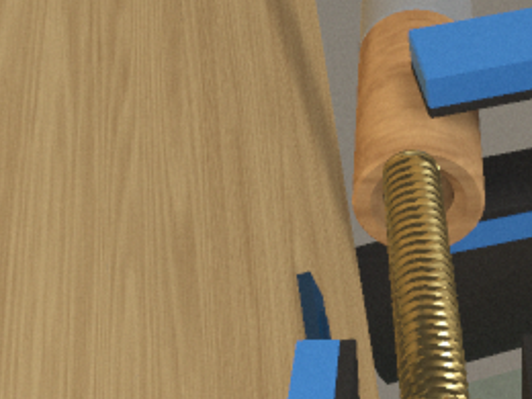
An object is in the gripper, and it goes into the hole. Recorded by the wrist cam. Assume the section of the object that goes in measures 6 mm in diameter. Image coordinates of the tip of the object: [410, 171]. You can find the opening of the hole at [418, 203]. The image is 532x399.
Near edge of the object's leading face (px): [410, 148]
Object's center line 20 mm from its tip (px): [425, 307]
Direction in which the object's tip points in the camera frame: [-0.09, -0.64, 0.77]
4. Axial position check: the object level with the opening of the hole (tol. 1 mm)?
Yes
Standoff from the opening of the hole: 0.3 mm
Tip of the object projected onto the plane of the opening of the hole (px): [410, 169]
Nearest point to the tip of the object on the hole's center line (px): [418, 205]
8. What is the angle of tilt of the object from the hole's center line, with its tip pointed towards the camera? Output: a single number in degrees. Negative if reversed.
+1
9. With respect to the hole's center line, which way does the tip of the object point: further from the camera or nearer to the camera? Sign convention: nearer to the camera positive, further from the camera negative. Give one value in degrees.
+1
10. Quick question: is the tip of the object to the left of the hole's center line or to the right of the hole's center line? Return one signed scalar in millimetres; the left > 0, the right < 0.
+0.8
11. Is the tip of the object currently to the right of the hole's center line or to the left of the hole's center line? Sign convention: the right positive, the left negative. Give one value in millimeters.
-0.8
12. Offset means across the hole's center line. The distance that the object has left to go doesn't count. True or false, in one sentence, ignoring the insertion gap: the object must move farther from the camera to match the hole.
True, it must move farther from the camera.
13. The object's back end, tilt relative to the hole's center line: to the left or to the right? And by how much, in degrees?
4 degrees right
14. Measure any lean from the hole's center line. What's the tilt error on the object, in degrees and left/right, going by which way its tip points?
4° left
